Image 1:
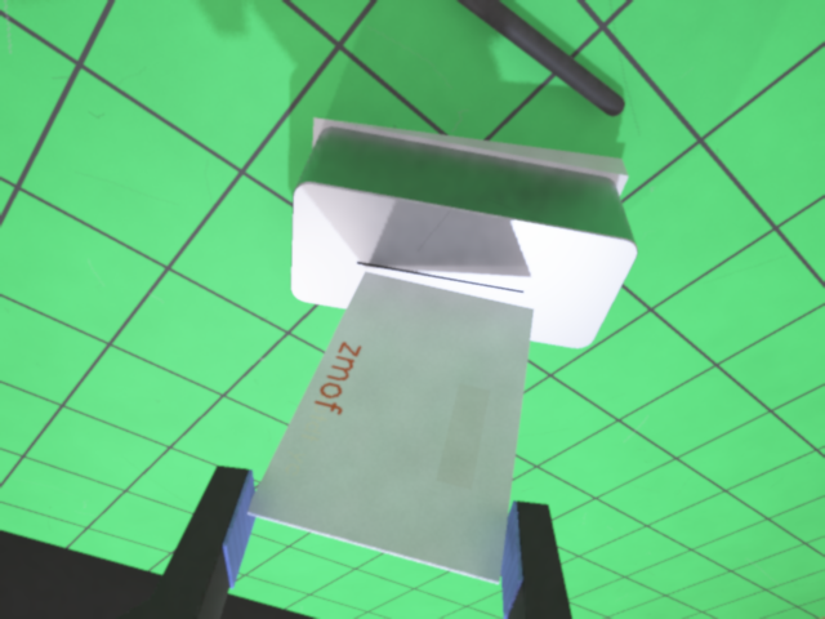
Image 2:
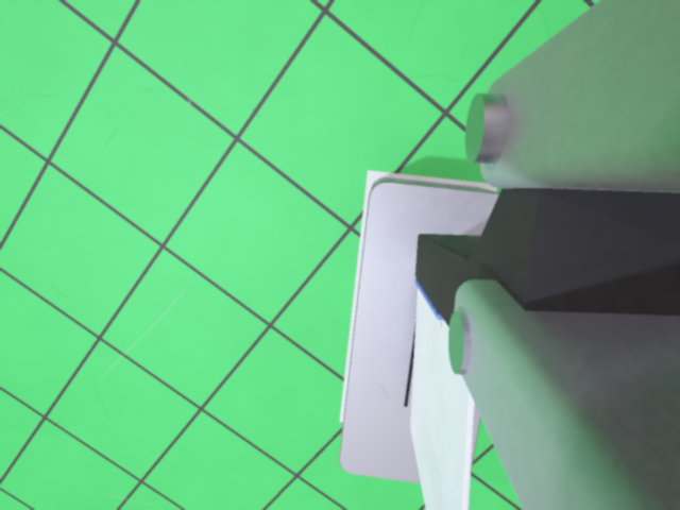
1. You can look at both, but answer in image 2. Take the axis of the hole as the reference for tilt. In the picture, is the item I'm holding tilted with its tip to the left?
Yes
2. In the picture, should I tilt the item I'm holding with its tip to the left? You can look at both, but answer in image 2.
No
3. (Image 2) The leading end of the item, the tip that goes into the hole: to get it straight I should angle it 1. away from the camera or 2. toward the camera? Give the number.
2
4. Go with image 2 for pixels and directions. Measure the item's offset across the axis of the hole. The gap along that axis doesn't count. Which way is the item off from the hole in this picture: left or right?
left
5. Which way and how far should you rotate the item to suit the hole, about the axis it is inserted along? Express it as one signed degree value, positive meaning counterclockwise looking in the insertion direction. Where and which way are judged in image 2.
-3.8°
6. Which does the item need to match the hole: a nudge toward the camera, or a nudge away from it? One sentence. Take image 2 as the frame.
It needs a nudge toward the camera.
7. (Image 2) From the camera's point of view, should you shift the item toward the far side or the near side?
The near side
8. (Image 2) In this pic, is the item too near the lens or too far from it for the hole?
Too far
